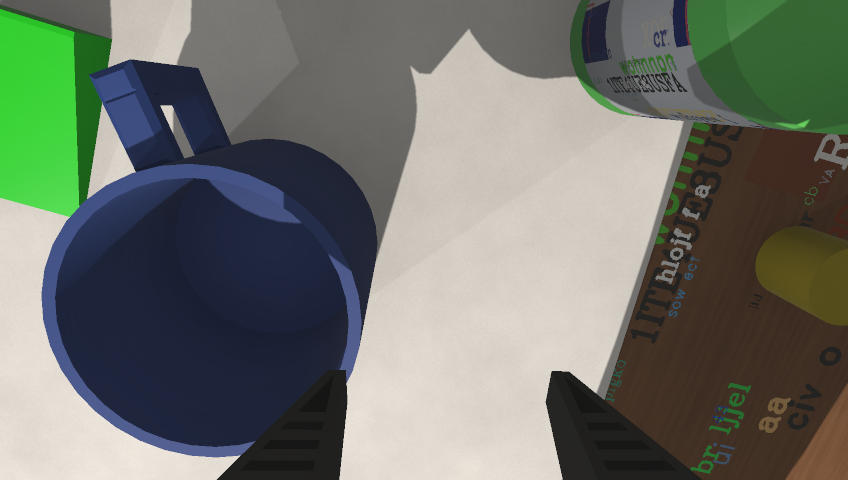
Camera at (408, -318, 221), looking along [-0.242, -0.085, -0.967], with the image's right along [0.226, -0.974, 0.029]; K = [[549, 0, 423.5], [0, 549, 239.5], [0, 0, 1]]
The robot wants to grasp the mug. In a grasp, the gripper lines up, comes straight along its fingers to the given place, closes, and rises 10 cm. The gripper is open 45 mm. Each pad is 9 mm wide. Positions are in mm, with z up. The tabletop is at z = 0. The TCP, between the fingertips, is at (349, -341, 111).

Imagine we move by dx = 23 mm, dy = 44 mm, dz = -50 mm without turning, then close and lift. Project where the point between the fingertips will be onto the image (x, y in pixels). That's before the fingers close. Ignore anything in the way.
(308, 200)

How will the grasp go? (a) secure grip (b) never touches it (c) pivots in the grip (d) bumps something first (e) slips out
a

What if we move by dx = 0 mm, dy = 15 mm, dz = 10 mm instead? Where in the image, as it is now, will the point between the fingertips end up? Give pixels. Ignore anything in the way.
(380, 398)

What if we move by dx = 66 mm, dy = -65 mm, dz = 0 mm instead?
(833, 162)

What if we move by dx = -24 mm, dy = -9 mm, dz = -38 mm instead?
(447, 396)

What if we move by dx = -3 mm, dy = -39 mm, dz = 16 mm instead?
(636, 475)

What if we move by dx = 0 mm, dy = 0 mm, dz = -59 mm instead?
(435, 293)

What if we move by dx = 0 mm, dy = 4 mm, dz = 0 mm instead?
(430, 382)

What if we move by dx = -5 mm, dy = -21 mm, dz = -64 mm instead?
(490, 315)
